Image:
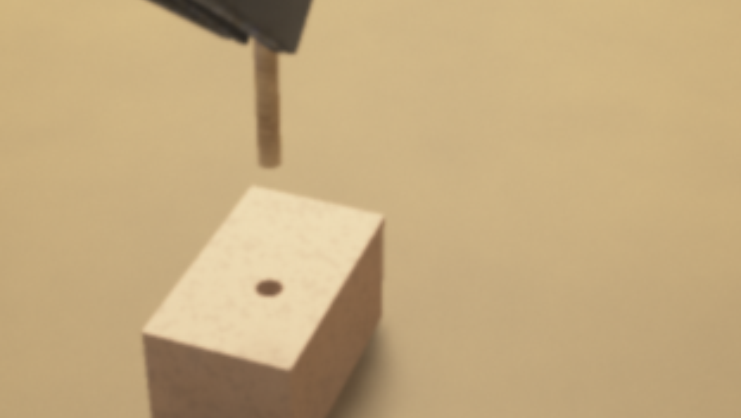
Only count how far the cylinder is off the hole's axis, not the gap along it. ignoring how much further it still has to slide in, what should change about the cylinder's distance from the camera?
make it closer
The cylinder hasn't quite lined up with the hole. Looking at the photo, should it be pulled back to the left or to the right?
It should be pulled back to the left.
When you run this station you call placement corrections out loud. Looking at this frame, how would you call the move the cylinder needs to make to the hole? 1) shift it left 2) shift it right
1
